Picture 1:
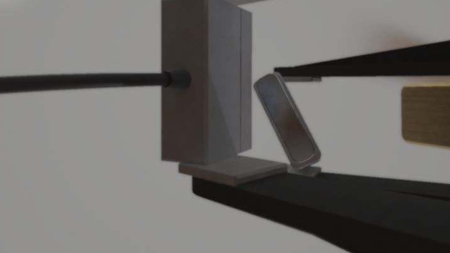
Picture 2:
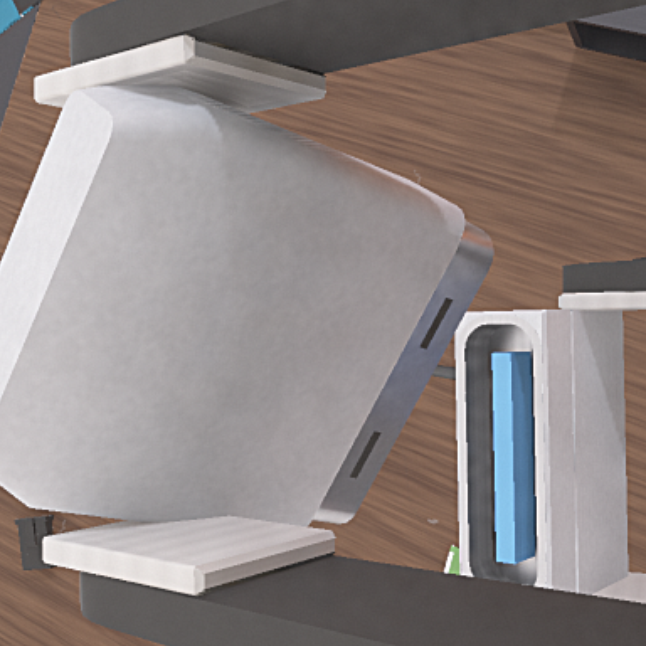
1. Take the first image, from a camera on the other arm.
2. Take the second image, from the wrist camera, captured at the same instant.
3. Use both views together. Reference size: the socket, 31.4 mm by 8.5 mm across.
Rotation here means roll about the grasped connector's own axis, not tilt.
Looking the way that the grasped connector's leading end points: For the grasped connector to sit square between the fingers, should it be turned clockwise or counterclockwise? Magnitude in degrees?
Counterclockwise, 28°
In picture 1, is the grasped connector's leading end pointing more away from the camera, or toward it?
Toward
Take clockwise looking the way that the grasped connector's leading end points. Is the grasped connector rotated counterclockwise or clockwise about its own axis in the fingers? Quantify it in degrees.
Clockwise, 28°
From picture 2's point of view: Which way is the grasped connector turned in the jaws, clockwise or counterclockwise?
Clockwise
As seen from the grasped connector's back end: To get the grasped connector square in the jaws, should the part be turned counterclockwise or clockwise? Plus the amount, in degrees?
Counterclockwise, 28°
